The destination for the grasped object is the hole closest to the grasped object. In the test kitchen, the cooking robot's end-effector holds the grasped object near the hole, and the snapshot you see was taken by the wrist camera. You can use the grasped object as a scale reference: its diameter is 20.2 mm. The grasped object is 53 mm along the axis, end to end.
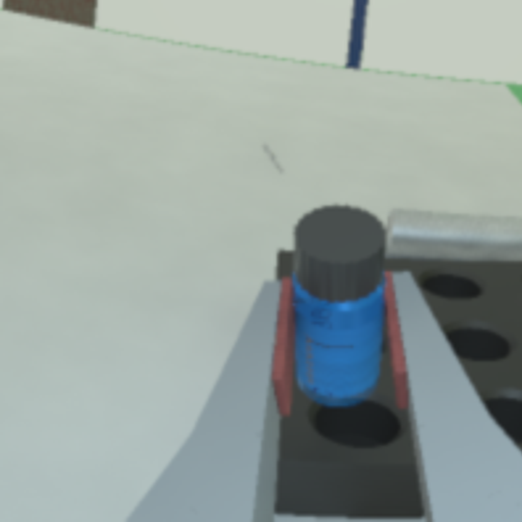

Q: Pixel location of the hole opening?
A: (358, 417)
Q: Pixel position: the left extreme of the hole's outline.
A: (315, 411)
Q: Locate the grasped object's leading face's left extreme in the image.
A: (305, 376)
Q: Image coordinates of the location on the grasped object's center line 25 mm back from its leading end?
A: (338, 318)
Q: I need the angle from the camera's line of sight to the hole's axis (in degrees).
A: 51°
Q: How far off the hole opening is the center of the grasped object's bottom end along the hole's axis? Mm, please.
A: 16.5 mm
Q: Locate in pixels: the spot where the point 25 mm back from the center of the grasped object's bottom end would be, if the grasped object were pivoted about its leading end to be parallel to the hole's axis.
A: (348, 300)
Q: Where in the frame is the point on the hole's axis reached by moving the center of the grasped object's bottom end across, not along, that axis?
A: (365, 371)
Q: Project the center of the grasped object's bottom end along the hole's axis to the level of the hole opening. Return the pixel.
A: (331, 425)
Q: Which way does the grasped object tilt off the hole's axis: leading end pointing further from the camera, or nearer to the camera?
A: Further
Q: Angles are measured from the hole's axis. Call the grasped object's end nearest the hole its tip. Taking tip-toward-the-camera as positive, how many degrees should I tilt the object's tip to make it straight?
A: 17 degrees
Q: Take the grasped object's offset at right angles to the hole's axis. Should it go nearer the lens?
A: No
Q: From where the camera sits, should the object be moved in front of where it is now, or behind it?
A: behind
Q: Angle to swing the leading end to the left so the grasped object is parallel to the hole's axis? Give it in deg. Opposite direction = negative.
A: +3
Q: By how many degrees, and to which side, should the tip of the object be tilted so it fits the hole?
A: 3° to the left
